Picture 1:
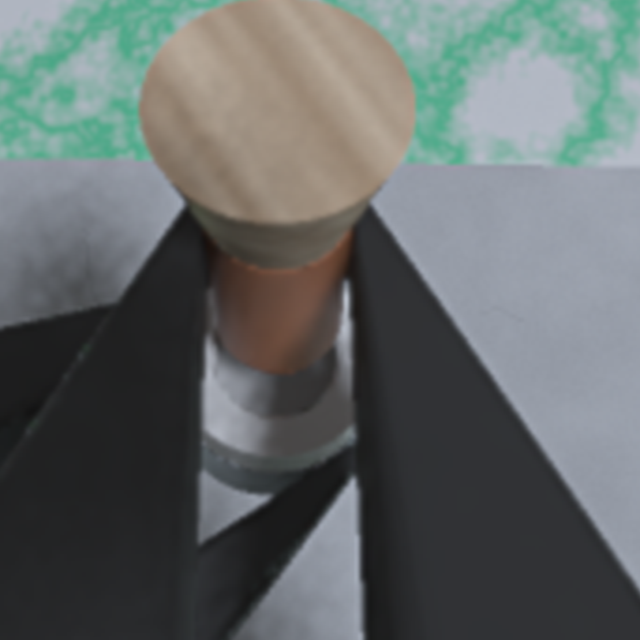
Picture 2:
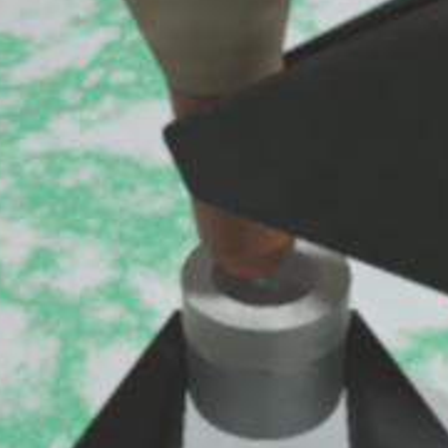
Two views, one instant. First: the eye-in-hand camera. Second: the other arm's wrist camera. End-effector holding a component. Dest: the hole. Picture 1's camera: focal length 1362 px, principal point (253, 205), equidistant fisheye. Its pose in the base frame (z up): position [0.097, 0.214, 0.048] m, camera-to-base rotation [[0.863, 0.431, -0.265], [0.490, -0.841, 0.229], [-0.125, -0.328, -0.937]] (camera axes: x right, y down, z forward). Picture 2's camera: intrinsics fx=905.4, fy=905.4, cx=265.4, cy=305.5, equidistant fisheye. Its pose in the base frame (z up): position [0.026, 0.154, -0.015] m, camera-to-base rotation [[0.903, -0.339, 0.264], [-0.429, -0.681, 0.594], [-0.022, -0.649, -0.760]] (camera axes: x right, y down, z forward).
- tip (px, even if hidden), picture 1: (278, 337)
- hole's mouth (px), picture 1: (276, 355)
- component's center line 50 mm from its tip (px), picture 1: (277, 105)
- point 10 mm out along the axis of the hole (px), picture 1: (280, 329)
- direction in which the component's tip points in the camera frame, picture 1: [0.02, 0.51, 0.86]
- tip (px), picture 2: (255, 264)
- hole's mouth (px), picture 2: (265, 273)
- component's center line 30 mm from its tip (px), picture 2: (225, 83)
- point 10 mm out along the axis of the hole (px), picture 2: (265, 218)
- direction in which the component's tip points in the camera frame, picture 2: [0.13, 0.78, 0.61]
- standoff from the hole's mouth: 0.6 mm
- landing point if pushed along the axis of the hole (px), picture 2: (255, 267)
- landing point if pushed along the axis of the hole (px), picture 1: (278, 339)
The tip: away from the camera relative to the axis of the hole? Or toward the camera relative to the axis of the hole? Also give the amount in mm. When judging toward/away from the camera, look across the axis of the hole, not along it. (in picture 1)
away, 2.1 mm
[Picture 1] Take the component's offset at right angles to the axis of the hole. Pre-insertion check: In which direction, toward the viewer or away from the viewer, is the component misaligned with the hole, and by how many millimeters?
Away from the viewer, 2.1 mm
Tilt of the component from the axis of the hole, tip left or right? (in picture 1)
right
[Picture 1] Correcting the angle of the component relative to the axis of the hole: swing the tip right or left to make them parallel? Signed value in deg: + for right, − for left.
-3.8
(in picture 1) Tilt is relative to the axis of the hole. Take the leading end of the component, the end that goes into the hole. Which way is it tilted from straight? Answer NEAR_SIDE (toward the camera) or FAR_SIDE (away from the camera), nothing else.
NEAR_SIDE
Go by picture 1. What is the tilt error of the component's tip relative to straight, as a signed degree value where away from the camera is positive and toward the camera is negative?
-6.3°
